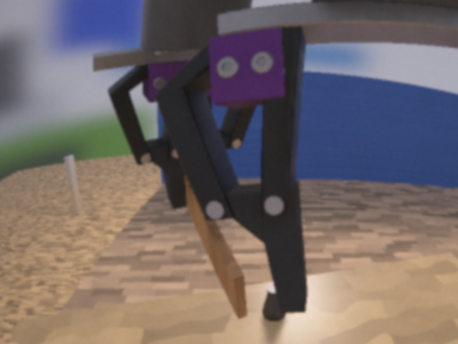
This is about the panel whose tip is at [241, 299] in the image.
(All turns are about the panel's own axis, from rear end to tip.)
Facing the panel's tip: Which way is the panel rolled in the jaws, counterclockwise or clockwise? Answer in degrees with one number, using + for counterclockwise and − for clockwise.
5
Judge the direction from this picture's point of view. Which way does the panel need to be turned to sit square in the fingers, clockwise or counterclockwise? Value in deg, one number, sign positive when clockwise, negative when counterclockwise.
5
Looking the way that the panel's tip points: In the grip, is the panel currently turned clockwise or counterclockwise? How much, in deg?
clockwise, 5 deg
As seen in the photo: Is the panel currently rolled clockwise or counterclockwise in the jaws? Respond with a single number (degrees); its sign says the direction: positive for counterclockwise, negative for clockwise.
5
